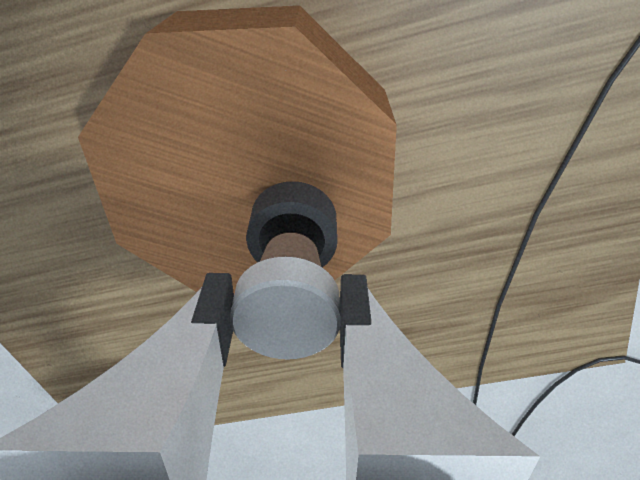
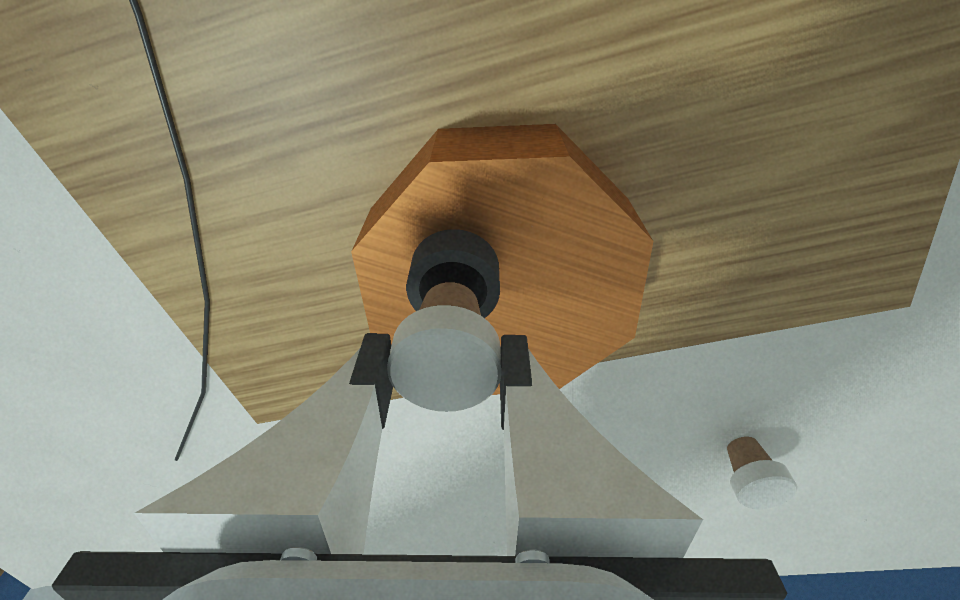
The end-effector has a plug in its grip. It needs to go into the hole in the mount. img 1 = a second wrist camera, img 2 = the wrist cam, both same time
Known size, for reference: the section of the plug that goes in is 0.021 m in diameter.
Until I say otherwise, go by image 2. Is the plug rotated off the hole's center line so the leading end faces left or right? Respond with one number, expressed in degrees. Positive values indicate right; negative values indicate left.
0.0

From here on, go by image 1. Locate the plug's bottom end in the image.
(291, 254)

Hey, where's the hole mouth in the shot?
(291, 241)

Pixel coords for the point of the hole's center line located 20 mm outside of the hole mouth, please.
(288, 280)

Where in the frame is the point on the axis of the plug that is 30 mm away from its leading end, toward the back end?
(285, 323)

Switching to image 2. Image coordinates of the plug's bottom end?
(450, 305)

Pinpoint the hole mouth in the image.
(453, 291)

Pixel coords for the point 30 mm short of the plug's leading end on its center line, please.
(444, 374)

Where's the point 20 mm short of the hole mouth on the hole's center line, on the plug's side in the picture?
(449, 331)

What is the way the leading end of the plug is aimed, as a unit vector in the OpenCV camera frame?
[0.01, -0.58, 0.81]

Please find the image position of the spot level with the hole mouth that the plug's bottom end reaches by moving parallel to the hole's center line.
(452, 291)

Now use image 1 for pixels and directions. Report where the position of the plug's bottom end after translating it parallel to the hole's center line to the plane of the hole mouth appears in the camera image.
(292, 241)
